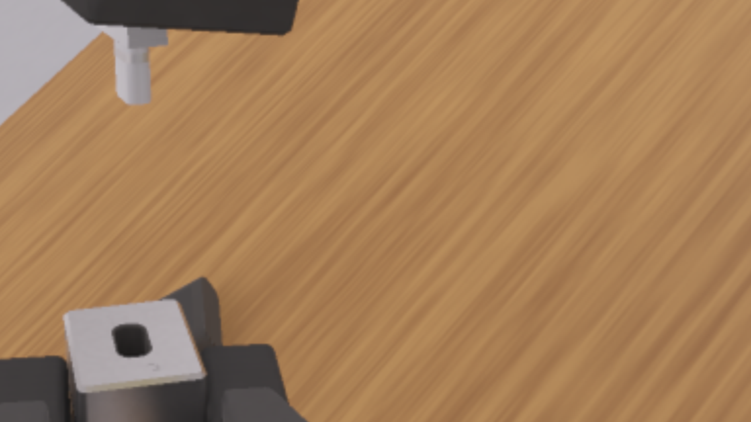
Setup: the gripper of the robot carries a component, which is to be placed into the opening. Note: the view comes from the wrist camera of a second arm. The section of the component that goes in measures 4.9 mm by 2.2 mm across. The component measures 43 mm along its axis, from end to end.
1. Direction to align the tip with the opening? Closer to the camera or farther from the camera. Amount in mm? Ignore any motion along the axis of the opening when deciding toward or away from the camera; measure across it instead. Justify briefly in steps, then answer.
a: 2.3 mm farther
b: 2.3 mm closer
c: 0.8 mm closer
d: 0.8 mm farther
Tip at (134, 98), opening at (131, 340)
Gap along the axis ≈ 23.2 mm
Pushed straight in, it lands at (143, 334)
Its miss has a component of 4.8 px farther from the camera
Scale that way ≈ 5.66 px/mm
Offset = 4.8 / 5.66 = 0.8 mm
Answer: c
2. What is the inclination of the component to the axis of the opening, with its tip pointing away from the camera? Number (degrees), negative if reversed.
-6
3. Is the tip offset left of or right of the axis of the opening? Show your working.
Tip at (134, 98), opening at (131, 340)
Gap along the axis ≈ 23.2 mm
Pushed straight in, it lands at (143, 334)
Its miss has a component of 11.7 px right
Scale that way ≈ 10.89 px/mm
Offset = 11.7 / 10.89 = 1.1 mm
Answer: right
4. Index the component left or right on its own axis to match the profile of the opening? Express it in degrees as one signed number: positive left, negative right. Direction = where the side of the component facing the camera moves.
7
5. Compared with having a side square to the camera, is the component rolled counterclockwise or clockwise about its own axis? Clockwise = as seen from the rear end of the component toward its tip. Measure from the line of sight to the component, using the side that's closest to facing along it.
counterclockwise
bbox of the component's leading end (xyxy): [117, 91, 151, 105]
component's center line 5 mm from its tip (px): (131, 41)
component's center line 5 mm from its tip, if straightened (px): (131, 42)
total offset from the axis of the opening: 1.4 mm
